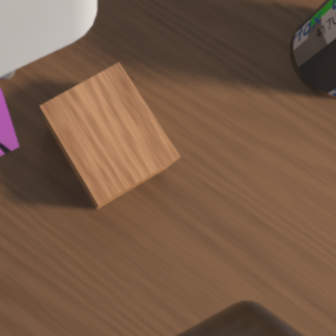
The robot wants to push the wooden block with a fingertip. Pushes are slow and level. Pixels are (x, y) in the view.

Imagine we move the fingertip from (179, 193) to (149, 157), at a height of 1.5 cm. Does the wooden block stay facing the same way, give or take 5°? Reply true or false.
false
